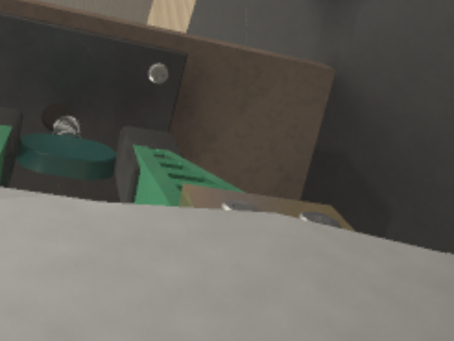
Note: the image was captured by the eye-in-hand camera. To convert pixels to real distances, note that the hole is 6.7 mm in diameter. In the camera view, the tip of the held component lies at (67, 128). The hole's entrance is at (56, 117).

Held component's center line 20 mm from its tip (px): (66, 158)
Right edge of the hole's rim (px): (71, 118)
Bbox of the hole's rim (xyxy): [41, 103, 71, 132]
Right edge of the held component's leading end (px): (80, 129)
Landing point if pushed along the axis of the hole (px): (67, 119)
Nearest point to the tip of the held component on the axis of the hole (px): (55, 126)
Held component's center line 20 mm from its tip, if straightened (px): (66, 158)

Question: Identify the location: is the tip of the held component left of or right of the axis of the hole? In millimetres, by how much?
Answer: Right, 2.4 mm

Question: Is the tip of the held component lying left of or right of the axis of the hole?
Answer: Right
